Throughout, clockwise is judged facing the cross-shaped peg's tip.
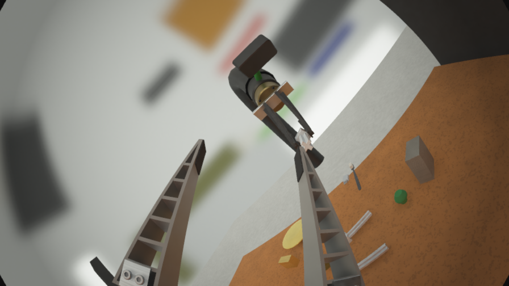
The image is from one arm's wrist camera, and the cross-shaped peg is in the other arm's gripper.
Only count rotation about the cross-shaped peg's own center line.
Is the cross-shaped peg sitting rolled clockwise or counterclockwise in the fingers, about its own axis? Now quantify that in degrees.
21.3 degrees counterclockwise
